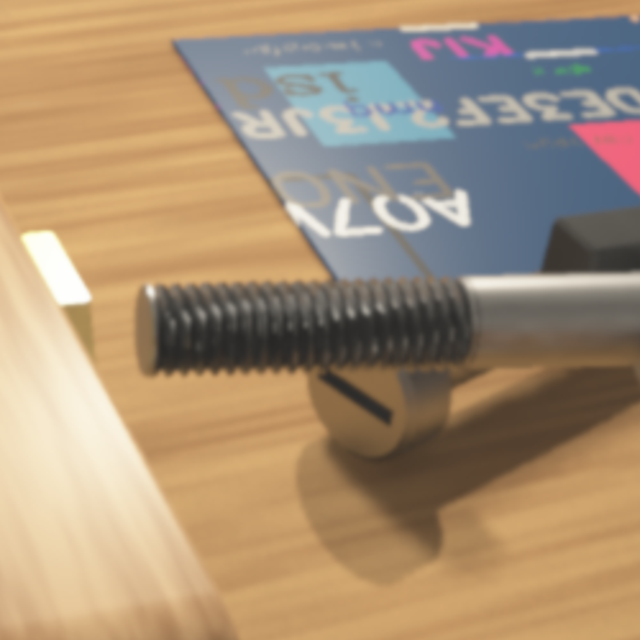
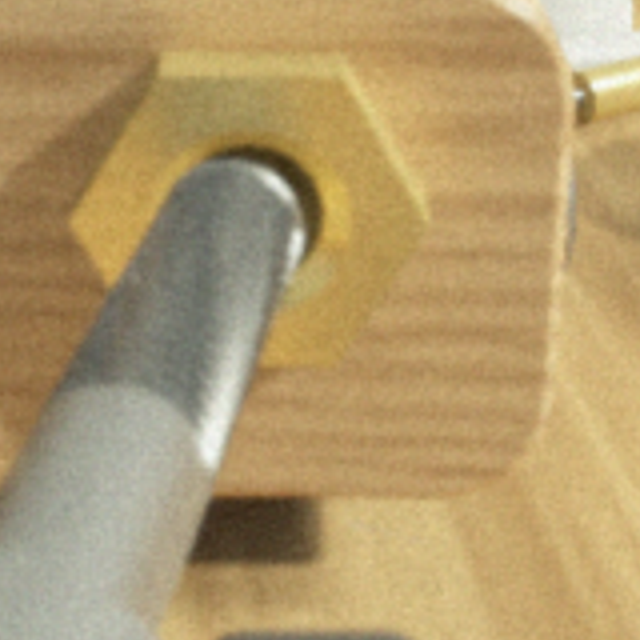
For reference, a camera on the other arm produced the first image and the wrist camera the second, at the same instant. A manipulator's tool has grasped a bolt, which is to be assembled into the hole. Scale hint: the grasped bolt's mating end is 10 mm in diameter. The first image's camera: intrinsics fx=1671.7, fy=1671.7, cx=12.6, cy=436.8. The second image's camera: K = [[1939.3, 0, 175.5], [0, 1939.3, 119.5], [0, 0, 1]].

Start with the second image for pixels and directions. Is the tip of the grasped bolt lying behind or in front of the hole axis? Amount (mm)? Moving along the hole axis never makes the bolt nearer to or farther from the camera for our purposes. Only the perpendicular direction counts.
in front, 3.2 mm

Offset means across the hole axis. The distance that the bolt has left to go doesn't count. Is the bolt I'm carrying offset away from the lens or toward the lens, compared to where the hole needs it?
It's offset toward the lens.

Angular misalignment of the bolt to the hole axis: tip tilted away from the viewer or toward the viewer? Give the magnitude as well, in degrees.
0°

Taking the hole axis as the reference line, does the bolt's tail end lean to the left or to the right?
left

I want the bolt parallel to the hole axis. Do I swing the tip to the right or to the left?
left
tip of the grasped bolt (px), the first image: [142, 330]
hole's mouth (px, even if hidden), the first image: [63, 359]
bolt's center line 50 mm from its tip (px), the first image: [610, 319]
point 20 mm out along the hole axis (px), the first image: [244, 336]
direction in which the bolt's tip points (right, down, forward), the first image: [-0.99, 0.03, -0.11]
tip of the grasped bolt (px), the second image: [231, 225]
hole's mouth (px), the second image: [249, 224]
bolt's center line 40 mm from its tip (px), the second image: [86, 536]
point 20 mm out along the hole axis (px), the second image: [249, 347]
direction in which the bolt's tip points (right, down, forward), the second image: [0.20, -0.33, 0.92]
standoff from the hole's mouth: 7.8 mm
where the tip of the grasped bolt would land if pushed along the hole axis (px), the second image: [232, 183]
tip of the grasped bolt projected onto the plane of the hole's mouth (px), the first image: [68, 339]

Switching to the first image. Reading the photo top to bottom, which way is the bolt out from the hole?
Toward the top

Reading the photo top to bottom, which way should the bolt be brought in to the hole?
Toward the bottom

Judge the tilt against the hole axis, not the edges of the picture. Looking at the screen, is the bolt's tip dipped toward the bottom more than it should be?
No
